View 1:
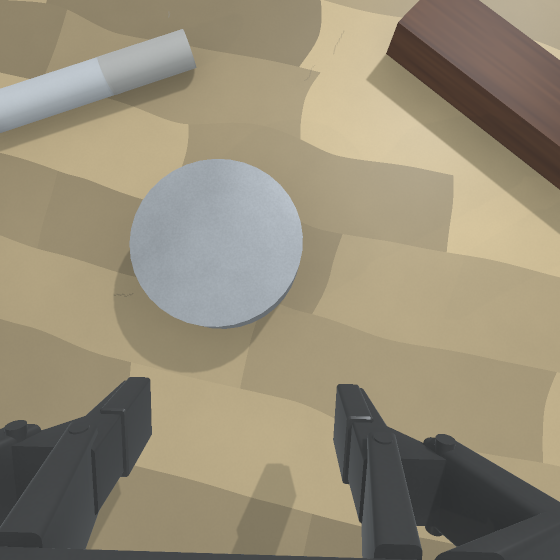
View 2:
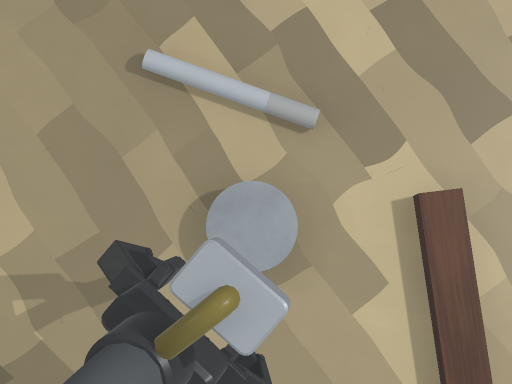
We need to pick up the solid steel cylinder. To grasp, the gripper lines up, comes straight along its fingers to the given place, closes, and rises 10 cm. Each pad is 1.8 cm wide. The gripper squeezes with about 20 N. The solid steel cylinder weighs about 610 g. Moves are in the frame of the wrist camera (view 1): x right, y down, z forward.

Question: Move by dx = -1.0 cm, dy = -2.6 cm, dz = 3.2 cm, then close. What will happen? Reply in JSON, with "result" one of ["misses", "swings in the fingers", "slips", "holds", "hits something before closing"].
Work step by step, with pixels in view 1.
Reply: Open fingertips: (154, 317) and (300, 322)
Their height above the table: 0.9 cm
Way in: a finger hits the solid steel cylinder at (151, 294).
Answer: {"result": "hits something before closing"}
